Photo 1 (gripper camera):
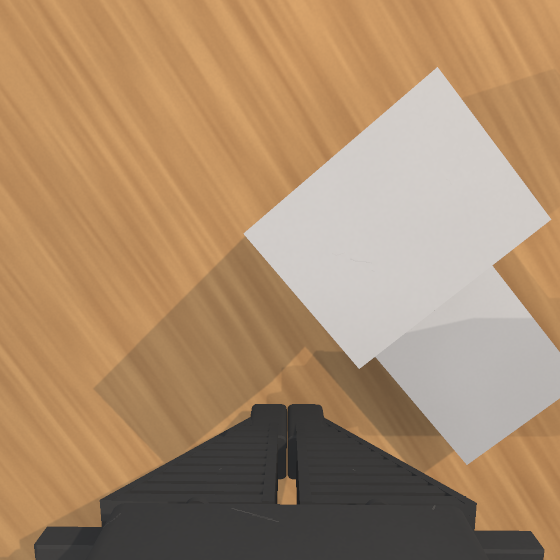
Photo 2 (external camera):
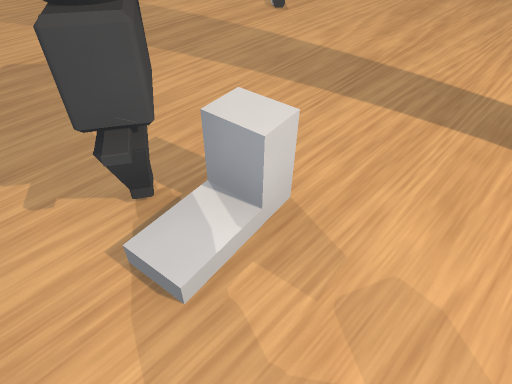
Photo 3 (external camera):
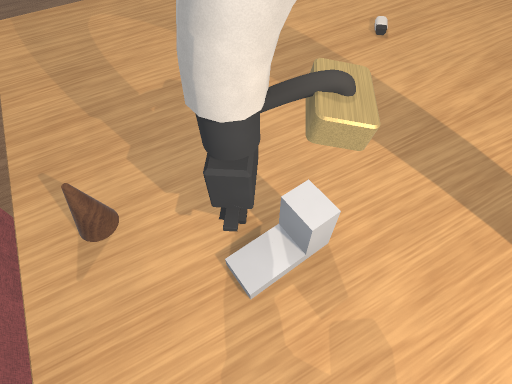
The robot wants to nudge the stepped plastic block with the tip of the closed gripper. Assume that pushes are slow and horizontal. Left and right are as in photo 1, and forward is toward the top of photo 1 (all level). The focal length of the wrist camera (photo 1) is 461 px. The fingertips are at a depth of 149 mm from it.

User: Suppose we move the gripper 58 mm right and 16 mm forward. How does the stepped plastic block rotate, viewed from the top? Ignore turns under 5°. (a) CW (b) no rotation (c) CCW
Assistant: c

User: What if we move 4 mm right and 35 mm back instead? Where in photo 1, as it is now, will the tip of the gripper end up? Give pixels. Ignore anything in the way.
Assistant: (299, 519)

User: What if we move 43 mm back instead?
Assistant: (286, 541)
